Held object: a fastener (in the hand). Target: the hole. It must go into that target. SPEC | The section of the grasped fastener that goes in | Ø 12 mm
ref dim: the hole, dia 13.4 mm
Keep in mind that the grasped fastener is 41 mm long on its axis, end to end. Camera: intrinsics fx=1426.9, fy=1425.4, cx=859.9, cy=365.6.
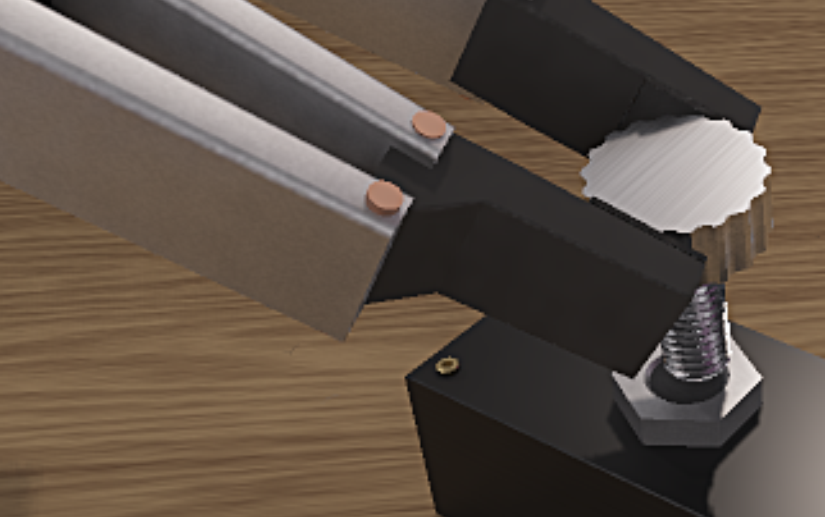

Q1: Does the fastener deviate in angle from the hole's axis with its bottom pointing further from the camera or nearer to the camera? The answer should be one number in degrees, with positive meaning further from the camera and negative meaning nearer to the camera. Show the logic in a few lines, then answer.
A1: If it were straight, the fastener would be seen about 50° from end-on
It's seen about 44° from end-on
Its back end leans 50 - 44 = 6° nearer to the camera, so its bottom points further from the camera
Final answer: 6
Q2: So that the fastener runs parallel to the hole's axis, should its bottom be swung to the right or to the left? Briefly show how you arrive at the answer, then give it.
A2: Bottom at (697, 358)
30 mm back along its center line: (682, 227)
If it were straight, that would be at (689, 214)
The difference has a component of 8.0 px to the left
At about 6.33 px/mm, that's 8.0 / 6.33 = 1.3 mm
Its back end leans asin(1.3 / 30) = 2° that way, so its bottom points to the right
Final answer: left
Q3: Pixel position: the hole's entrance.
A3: (686, 375)
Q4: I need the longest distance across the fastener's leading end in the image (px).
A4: 67 px
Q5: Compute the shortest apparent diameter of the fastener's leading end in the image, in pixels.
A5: 47 px
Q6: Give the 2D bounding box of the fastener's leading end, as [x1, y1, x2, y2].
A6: [663, 334, 730, 382]
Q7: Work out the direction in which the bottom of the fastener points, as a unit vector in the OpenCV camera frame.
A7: [0.00, 0.68, 0.73]
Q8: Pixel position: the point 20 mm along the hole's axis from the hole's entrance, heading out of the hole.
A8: (681, 284)
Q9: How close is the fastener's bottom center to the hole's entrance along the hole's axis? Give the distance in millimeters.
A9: 4.2 mm
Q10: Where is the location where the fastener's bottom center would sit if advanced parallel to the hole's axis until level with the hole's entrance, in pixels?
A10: (698, 376)
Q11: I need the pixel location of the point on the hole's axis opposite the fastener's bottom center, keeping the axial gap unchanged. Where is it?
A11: (685, 357)
